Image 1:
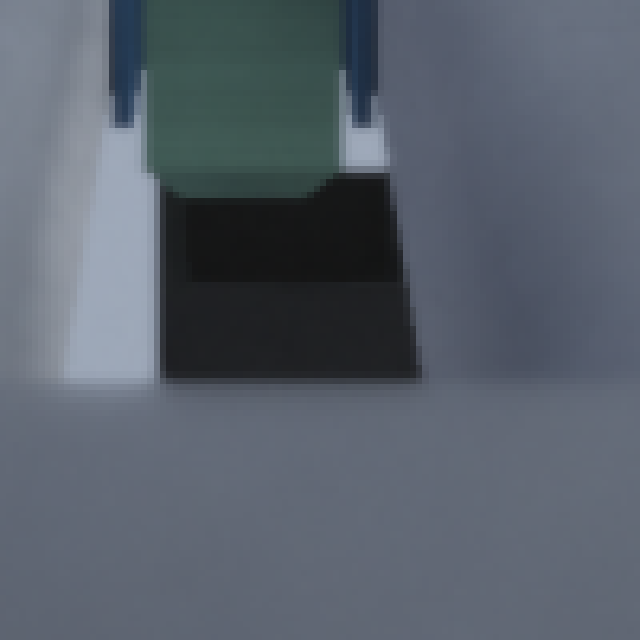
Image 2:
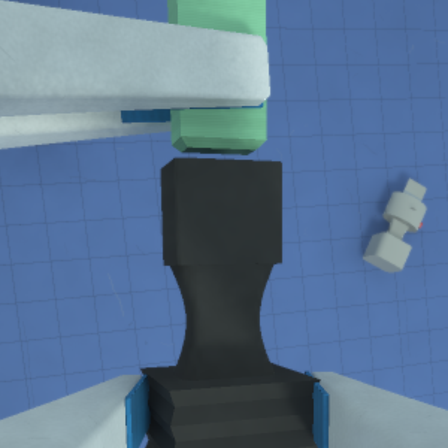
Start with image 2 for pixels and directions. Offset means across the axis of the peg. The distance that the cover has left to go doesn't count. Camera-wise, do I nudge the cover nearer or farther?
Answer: farther
